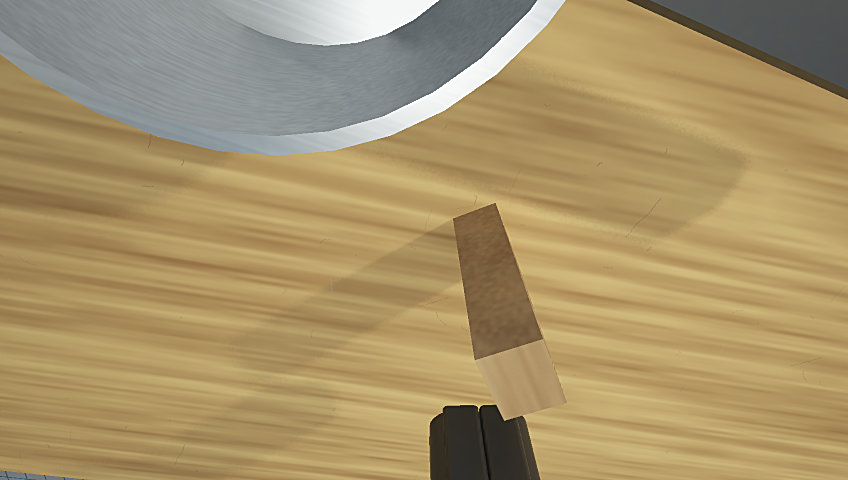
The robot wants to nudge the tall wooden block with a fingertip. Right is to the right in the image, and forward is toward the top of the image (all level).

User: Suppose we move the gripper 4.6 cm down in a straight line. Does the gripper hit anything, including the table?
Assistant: No.
